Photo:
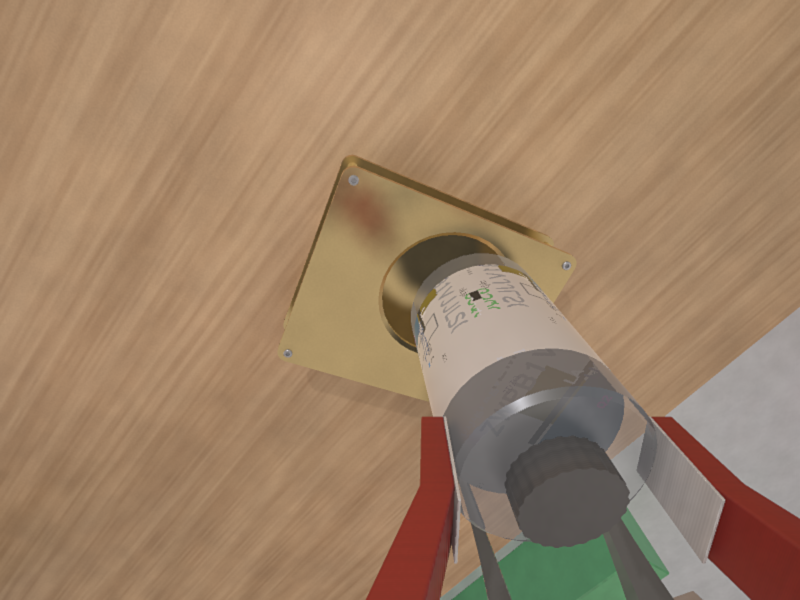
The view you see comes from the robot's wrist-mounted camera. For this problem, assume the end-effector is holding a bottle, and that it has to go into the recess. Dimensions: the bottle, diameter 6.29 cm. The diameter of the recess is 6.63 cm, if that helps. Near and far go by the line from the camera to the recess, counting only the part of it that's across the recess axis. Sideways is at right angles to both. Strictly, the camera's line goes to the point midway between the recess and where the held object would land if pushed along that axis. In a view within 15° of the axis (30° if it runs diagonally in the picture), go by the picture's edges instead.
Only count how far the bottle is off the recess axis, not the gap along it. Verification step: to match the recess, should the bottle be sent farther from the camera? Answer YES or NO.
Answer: NO
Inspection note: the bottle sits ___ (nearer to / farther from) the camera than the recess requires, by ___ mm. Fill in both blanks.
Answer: Farther from, 7.4 mm
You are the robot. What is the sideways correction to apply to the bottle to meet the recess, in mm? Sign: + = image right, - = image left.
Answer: -8.8 mm
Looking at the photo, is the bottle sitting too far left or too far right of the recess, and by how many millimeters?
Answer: Too far right, 8.8 mm
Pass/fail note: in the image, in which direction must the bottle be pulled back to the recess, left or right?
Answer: Left
